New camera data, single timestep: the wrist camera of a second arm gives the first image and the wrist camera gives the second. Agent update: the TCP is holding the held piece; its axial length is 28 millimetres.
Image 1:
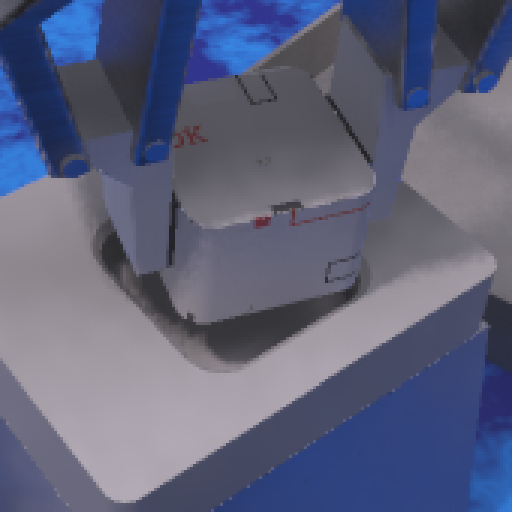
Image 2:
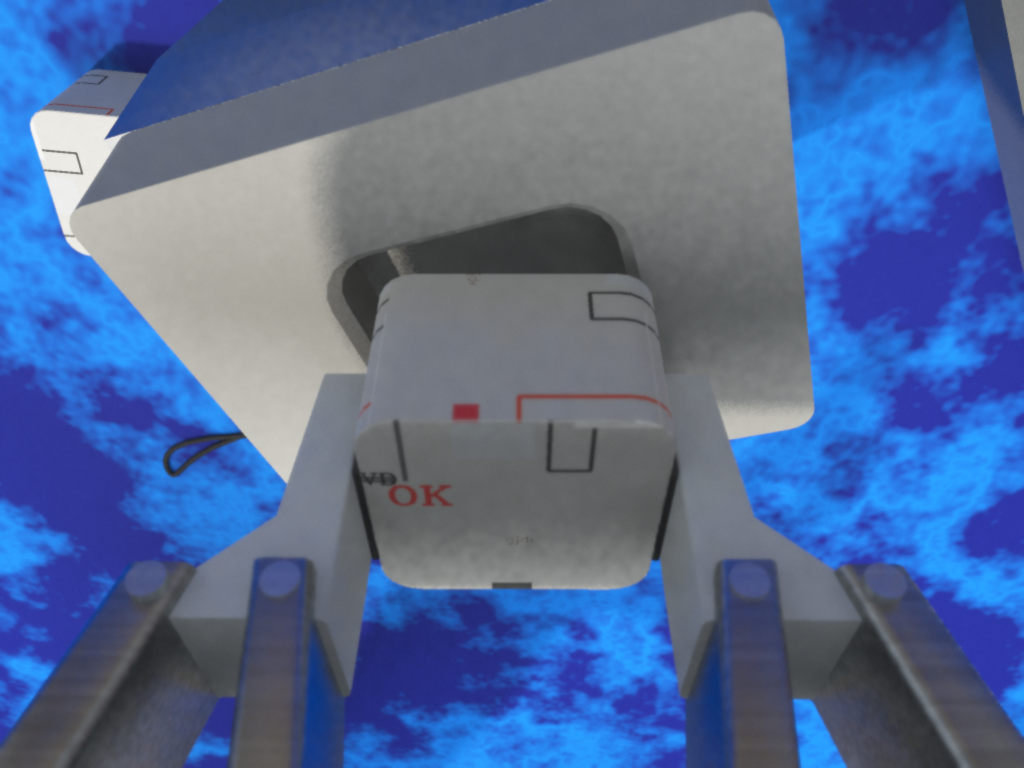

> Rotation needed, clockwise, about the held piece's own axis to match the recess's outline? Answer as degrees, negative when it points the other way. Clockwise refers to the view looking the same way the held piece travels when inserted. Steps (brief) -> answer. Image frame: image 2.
Across its leading end, its midline runs from [390, 370] to [641, 370]
Matched to the recess, that would run from [400, 395] to [639, 343]
So it's rolled about 17° clockwise
=> -17
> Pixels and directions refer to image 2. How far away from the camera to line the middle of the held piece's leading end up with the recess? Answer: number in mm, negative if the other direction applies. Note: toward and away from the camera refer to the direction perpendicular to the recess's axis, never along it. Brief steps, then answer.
Image 2: leading end at [515, 370], recess at [504, 344]
Image 1: leading end at [240, 236], recess at [230, 258]
Let g be the gap along the axis, d the offset away from image 2's camera, and s the offset to the right in image 2
s ≈ 1.9 mm
In image 2 it looks 4.1 mm out along the axis: 0.7 g + 0.72 d - 0.01 s = 4.1
In image 1 it looks 4.8 mm out along the axis: 0.67 g - 0.68 d + 0.3 s = 4.8
Solving: g = 6.1 mm, d = -0.2 mm
=> +0.2
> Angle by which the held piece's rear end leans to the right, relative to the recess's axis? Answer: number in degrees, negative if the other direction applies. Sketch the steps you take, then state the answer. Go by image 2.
Leading end at [515, 370]
20 mm back along its center line: [515, 471]
If it were straight, that would be at [513, 471]
The difference has a component of 1.8 px to the right
At about 6.99 px/mm, that's 1.8 / 6.99 = 0.3 mm
Its rear end leans asin(0.3 / 20) = 1° that way, so its leading end points to the left
=> +1
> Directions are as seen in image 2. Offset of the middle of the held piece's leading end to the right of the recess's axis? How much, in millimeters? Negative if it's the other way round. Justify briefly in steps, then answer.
Leading end at [515, 370], recess at [504, 344]
Gap along the axis ≈ 6.1 mm
Pushed straight in, it lands at [516, 344]
Its miss has a component of 11.5 px to the right
Scale that way ≈ 6.08 px/mm
Offset = 11.5 / 6.08 = 1.9 mm
=> +1.9
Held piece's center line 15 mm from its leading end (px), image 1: [246, 186]
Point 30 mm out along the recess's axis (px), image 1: [240, 157]
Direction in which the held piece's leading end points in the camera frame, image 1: [-0.05, 0.80, 0.60]
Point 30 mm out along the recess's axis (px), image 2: [499, 494]
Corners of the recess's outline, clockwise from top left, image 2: [321, 274], [606, 203], [662, 405], [430, 449]
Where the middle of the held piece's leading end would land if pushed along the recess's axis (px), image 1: [238, 256]
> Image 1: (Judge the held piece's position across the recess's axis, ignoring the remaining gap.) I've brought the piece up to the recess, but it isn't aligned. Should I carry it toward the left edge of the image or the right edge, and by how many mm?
The left edge, 1.6 mm
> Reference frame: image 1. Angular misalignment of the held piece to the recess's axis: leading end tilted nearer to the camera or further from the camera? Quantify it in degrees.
0°
